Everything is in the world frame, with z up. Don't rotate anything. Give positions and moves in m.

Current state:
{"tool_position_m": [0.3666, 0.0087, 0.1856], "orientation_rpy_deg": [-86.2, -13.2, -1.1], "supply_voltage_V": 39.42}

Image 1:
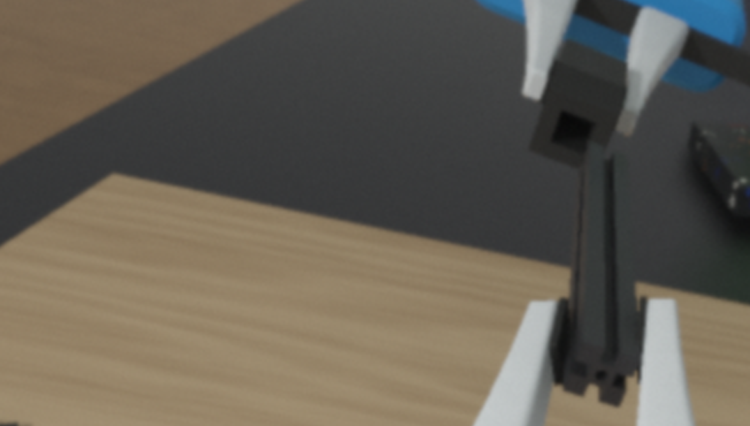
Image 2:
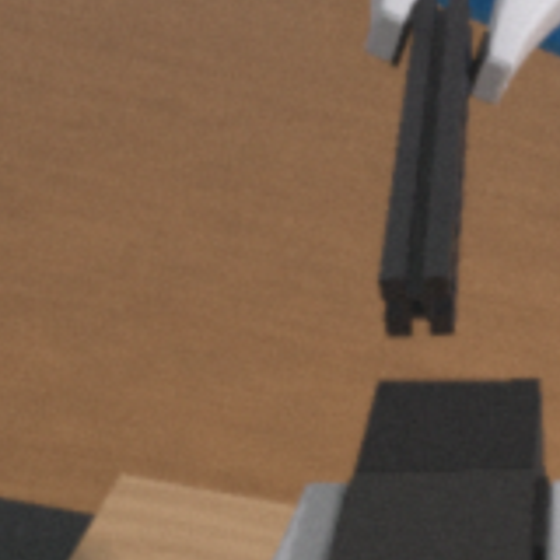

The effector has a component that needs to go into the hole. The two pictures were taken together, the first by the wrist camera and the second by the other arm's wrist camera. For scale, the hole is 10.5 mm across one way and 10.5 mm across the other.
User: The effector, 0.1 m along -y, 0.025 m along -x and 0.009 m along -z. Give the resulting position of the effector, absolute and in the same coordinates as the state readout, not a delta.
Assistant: [0.3416, -0.0913, 0.1766]
